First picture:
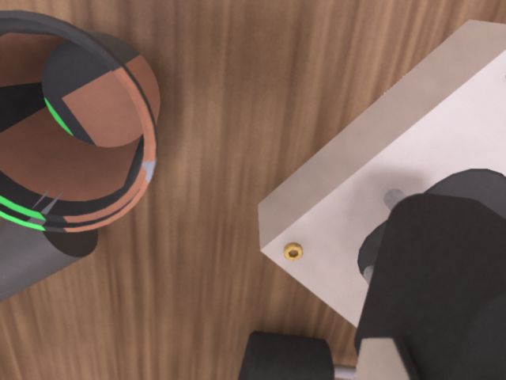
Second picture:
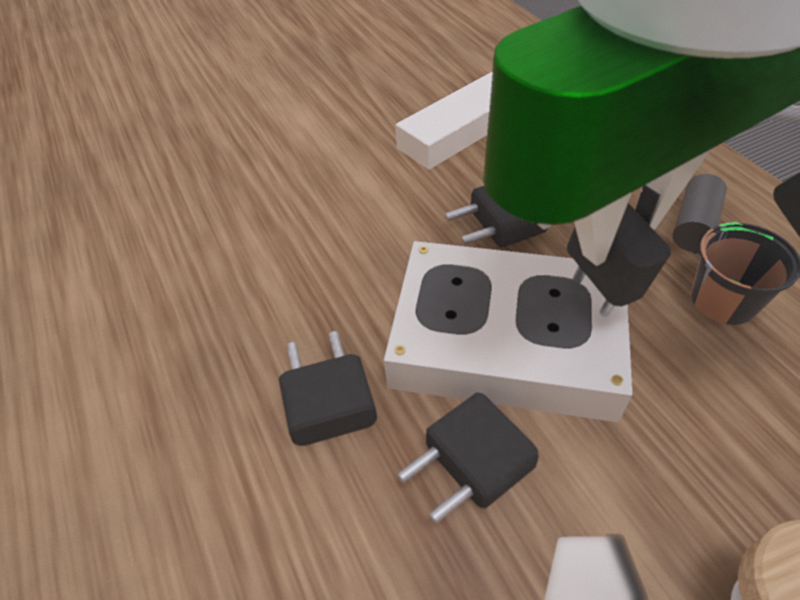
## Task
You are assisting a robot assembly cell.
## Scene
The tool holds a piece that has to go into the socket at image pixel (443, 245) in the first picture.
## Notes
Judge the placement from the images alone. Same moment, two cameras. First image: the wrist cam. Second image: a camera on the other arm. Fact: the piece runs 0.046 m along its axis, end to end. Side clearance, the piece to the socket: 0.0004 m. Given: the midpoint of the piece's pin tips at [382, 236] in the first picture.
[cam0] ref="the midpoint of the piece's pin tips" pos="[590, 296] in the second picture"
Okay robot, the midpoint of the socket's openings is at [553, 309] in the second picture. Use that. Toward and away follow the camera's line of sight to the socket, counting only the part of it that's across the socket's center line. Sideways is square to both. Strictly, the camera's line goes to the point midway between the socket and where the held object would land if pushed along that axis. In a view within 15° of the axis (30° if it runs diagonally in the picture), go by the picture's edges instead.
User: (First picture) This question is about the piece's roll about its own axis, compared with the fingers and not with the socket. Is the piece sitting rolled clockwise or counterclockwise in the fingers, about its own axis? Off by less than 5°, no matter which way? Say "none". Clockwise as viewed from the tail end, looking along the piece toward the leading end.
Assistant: clockwise
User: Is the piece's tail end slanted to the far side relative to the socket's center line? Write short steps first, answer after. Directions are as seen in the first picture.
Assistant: If it were straight, the piece would be seen about 40° from end-on
It's seen about 34° from end-on
Its tail end leans 40 - 34 = 6° to the near side, so its leading end points to the far side
Answer: no
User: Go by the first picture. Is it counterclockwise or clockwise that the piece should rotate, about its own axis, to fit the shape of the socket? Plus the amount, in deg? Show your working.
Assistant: Across its leading end, its midline runs from [373, 235] to [391, 237]
Matched to the socket, that would run from [376, 230] to [387, 241]
So it's rolled about 38° counterclockwise
Answer: clockwise, 38°
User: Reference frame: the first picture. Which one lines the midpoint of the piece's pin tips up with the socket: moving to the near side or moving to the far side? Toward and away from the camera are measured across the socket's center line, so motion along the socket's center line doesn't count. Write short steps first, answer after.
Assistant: The first picture: leading end at [382, 236], socket at [443, 245]
The second picture: leading end at [590, 296], socket at [553, 309]
Let g be the gap along the axis, d the offset away from the first picture's camera, and s the offset to the right in the first picture
s ≈ -10.3 mm
In the first picture it looks -8.3 mm out along the axis: 0.7 g + 0.71 d + 0.05 s = -8.3
In the second picture it looks 13.2 mm across the axis (right is positive): -1.0 d = 13.2
Solving: g = 2.3 mm, d = -13.2 mm
Answer: far side
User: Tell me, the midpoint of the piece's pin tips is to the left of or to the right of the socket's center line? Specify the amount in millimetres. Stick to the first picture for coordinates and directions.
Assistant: left, 10.3 mm
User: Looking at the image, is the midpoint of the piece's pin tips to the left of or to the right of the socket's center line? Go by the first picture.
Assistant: left
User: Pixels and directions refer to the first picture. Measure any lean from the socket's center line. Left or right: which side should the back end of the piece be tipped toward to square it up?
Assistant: Left
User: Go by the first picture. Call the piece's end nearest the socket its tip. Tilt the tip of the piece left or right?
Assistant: Right
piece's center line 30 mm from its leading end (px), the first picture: [447, 329]
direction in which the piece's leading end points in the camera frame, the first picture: [-0.01, -0.36, 0.93]
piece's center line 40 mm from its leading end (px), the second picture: [622, 235]
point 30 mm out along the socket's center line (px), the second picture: [566, 261]
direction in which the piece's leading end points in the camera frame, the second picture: [-0.03, 0.55, 0.83]
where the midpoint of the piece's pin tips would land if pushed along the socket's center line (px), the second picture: [589, 299]
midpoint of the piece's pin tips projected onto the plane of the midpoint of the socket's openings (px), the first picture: [378, 230]
